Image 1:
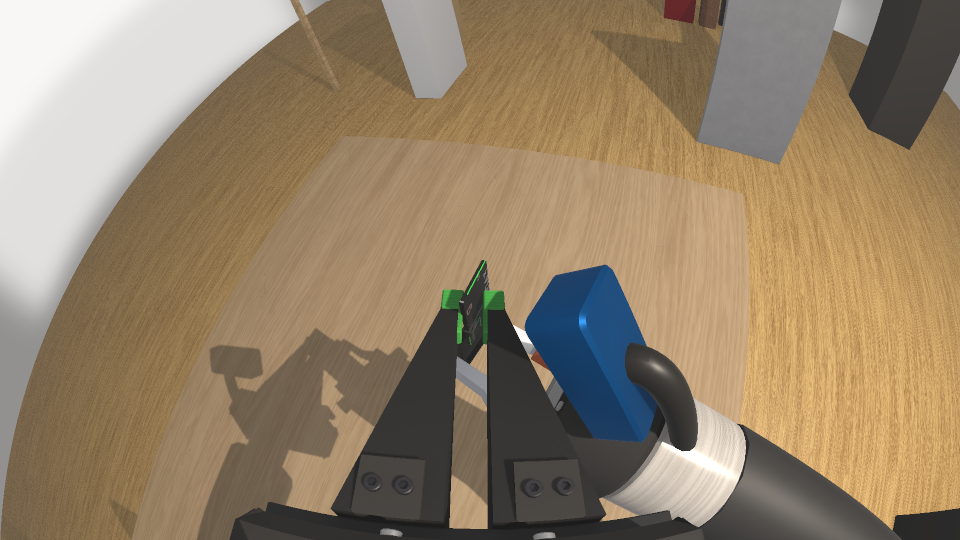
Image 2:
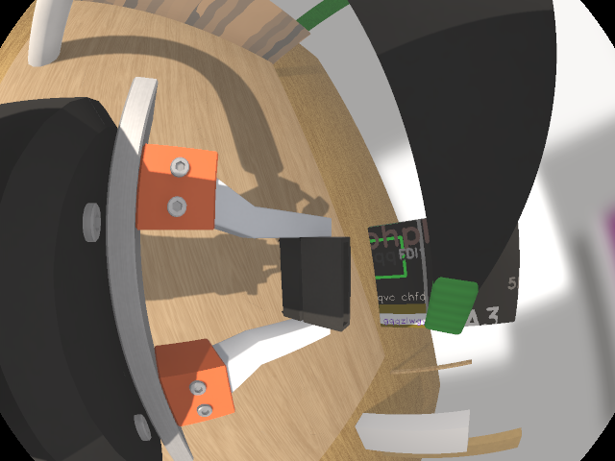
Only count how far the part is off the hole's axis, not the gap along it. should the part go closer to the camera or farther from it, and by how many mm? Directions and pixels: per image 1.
farther from the camera, 8.8 mm

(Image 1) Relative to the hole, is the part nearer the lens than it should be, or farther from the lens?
Nearer

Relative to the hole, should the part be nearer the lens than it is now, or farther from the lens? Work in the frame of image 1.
Farther

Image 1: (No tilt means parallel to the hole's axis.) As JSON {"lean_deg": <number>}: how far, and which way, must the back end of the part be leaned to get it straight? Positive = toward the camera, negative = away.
{"lean_deg": -6}

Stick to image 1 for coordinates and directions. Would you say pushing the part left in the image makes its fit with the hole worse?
No

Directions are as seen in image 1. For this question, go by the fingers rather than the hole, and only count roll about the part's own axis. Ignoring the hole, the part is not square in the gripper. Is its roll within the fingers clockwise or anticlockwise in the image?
Clockwise

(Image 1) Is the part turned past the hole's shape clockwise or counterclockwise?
counterclockwise

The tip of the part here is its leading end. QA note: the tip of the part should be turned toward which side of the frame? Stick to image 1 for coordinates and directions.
Left

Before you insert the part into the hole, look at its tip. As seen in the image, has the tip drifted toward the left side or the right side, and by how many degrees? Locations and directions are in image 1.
The right side, 4 degrees
